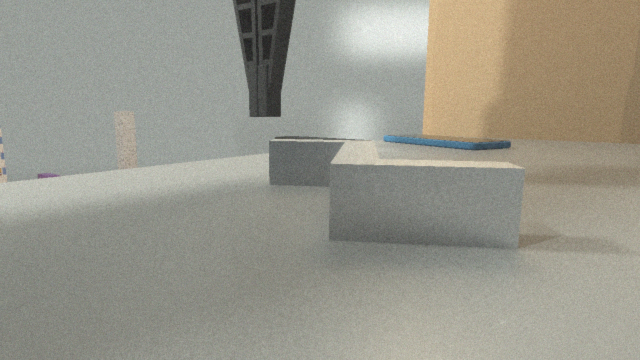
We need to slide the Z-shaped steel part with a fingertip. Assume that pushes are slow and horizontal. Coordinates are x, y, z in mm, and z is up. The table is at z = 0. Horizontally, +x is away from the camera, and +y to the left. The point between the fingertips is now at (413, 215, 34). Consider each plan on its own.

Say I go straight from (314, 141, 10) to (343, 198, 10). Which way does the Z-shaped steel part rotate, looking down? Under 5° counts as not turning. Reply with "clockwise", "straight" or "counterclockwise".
clockwise

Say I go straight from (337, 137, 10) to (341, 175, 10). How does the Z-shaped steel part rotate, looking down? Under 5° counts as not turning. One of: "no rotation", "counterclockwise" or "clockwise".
no rotation

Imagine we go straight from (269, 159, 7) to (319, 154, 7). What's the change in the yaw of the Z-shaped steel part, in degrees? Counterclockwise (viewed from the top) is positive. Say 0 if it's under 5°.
9

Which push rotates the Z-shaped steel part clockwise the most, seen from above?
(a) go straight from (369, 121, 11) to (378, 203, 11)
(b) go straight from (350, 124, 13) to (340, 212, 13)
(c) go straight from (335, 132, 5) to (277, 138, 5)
(c)

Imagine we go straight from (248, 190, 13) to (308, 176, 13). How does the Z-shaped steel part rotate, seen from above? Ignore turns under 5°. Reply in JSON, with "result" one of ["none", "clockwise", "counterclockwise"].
{"result": "none"}

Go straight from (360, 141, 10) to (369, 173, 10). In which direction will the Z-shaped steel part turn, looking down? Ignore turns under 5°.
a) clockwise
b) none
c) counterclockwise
c

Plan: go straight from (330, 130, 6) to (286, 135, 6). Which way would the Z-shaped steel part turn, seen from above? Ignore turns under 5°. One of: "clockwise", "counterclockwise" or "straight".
clockwise

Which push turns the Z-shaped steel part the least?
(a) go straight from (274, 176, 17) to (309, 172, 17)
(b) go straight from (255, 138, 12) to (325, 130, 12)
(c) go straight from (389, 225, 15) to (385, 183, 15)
(a)

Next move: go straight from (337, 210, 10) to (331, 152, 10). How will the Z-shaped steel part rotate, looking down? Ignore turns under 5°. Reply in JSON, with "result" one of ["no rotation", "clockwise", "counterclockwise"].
{"result": "counterclockwise"}

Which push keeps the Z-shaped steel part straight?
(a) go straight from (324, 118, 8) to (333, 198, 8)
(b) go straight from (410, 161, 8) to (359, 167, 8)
(b)
